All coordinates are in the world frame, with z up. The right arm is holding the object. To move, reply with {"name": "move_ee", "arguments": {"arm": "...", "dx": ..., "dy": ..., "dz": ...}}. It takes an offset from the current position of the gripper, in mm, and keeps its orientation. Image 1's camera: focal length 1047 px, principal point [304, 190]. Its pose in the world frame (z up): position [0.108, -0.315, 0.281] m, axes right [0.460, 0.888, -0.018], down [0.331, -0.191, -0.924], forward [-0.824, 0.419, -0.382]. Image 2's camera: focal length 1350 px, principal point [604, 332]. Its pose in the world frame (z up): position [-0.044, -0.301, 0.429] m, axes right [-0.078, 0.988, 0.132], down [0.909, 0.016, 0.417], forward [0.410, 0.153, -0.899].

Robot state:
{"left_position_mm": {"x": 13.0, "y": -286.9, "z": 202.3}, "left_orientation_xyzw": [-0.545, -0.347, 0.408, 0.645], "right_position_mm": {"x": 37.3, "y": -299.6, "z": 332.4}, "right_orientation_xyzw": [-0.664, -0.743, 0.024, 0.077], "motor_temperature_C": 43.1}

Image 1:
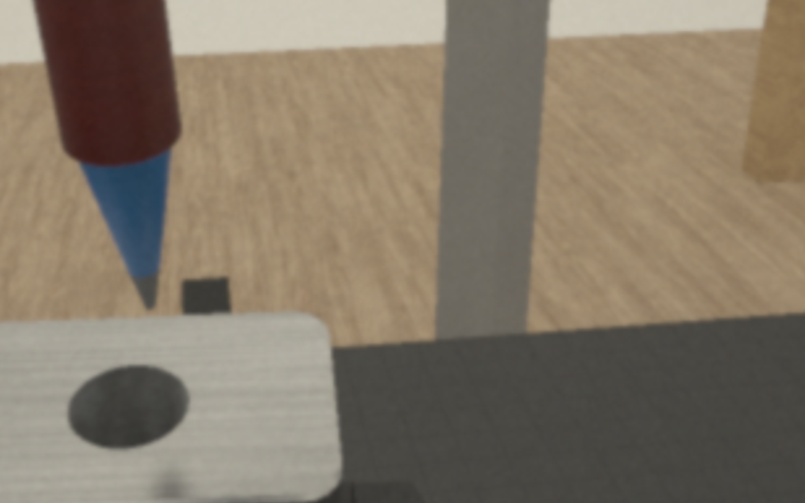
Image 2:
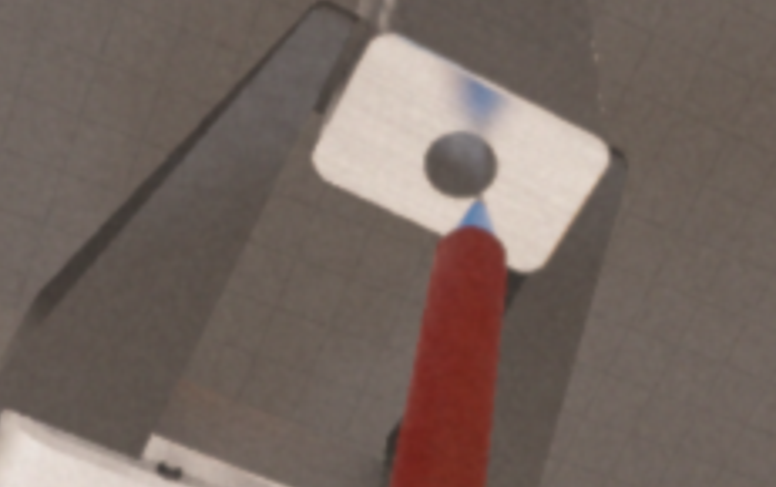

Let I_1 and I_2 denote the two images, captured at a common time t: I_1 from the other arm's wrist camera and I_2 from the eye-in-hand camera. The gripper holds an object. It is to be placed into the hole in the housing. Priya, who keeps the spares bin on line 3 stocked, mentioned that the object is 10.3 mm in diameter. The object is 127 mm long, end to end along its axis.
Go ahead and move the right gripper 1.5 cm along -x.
{"name": "move_ee", "arguments": {"arm": "right", "dx": -15.0, "dy": 0.0, "dz": 0.0}}

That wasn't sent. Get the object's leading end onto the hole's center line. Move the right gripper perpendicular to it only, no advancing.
{"name": "move_ee", "arguments": {"arm": "right", "dx": 0.1, "dy": -3.4, "dz": -0.3}}
